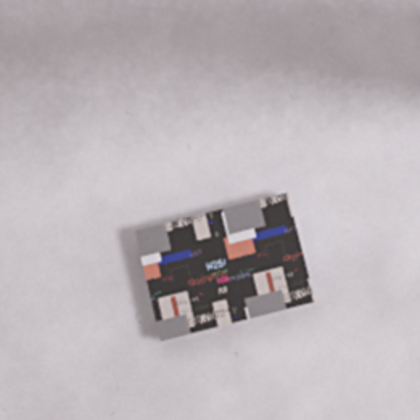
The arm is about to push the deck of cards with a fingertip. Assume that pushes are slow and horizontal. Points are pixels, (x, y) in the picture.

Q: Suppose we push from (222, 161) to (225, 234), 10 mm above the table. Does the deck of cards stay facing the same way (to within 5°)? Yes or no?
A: Yes

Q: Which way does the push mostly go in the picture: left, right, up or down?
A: down
